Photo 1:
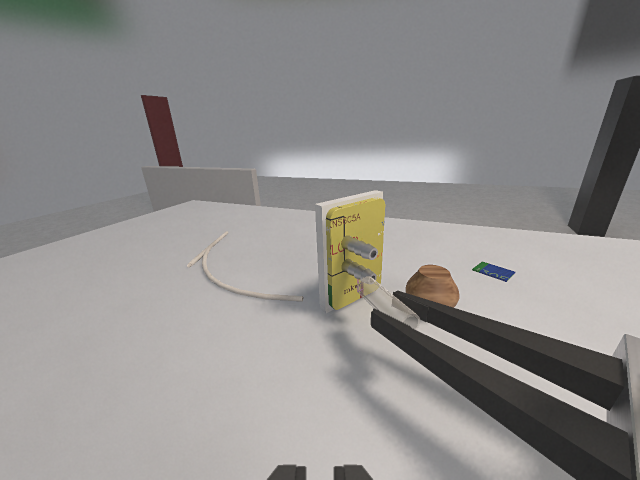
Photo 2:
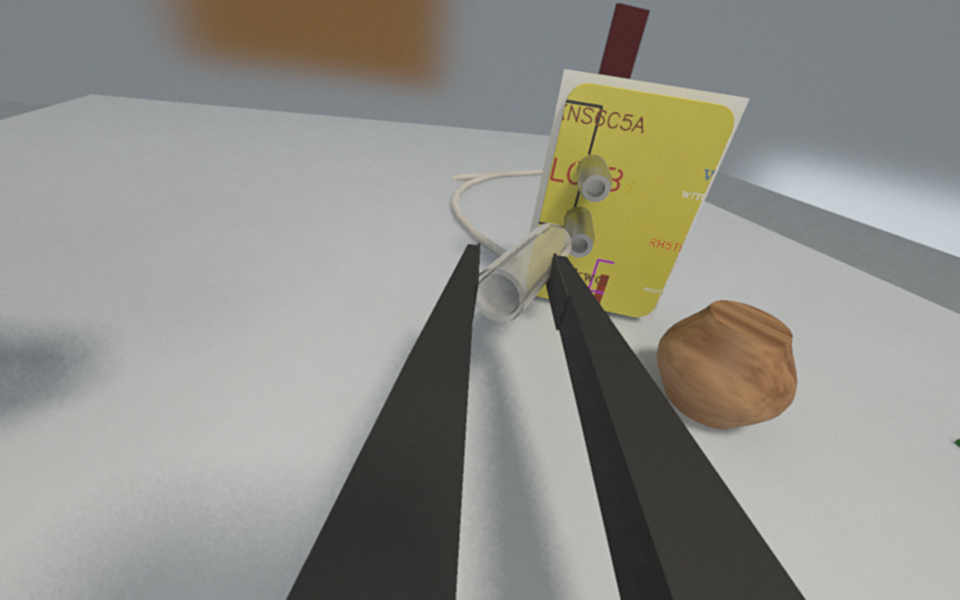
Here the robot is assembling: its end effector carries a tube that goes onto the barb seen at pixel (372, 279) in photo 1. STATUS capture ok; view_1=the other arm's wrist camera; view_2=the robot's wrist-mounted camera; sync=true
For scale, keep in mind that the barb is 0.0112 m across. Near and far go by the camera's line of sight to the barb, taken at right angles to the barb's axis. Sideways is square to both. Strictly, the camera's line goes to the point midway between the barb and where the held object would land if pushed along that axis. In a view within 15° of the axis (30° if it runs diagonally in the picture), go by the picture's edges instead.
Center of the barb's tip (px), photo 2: (579,245)
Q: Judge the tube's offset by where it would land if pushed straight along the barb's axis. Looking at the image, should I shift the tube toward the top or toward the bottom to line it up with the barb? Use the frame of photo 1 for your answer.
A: Shift it toward the top of the image.
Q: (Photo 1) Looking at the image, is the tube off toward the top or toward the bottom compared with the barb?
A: It's off toward the bottom of the image.
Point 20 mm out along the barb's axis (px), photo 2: (581,270)
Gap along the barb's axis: 3.0 mm
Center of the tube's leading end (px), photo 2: (550,243)
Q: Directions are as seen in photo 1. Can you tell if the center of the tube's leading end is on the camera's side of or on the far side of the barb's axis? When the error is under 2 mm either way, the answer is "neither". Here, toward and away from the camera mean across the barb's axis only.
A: Camera's side
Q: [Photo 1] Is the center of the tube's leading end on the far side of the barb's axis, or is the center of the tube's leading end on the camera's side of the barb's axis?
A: Camera's side
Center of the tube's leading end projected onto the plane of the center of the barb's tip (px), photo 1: (362,284)
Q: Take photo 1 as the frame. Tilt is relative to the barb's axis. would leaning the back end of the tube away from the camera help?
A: yes
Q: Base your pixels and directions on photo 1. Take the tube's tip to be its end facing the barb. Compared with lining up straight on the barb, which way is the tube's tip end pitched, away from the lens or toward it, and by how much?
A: Away from the lens, 13°
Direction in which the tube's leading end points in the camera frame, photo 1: [-0.36, -0.31, 0.88]
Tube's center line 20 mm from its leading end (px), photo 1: (381,300)
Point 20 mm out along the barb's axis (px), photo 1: (394,291)
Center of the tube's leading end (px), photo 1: (365,285)
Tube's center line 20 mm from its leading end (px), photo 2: (531,262)
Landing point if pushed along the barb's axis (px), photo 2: (551,240)
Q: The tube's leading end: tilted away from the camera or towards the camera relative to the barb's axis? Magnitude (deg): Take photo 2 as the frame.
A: 5° away
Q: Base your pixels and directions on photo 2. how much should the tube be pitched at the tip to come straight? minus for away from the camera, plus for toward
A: +5°
